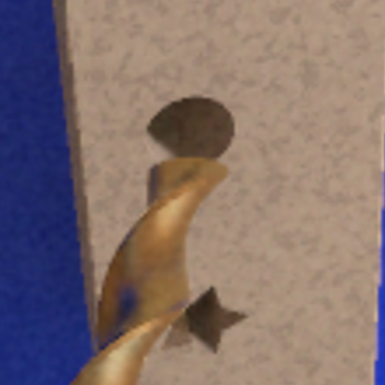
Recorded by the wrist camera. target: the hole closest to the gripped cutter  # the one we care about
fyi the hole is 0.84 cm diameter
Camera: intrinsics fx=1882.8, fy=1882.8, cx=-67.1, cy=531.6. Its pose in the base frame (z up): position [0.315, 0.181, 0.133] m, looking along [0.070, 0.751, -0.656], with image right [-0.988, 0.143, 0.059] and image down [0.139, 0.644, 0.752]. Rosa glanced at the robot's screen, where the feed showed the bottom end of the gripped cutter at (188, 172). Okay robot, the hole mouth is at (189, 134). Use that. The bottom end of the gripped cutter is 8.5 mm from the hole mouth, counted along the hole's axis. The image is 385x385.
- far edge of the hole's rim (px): (197, 168)
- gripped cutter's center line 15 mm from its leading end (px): (151, 277)
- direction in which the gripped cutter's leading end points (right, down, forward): [0.29, -0.72, 0.63]
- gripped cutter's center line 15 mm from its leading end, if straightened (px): (214, 283)
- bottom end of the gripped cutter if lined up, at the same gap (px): (203, 191)
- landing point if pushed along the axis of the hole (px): (174, 115)
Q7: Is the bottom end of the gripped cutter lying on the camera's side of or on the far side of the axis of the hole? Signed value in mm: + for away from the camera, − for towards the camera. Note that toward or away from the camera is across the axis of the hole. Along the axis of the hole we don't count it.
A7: -2.6
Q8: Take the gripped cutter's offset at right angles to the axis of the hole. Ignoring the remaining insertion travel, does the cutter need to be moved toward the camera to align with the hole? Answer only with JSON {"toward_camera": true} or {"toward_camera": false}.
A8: {"toward_camera": false}
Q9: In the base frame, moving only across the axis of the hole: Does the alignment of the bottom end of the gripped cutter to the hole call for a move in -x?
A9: yes
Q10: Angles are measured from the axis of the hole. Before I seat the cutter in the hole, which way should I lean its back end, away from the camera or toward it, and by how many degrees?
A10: Away from the camera, by 6 degrees.
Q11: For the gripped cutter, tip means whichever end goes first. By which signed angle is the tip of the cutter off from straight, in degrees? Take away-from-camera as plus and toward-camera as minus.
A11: +6°
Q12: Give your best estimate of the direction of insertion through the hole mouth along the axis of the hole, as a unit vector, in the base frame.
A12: [0.00, 0.00, -1.00]
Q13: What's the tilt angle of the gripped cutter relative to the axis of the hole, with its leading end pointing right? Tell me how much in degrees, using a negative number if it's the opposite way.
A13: 19
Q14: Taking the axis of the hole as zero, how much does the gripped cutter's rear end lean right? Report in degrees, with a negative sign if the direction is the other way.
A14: -19
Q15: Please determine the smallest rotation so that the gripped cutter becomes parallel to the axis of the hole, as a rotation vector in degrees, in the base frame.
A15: [-3, -20, 0]
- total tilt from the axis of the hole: 20°
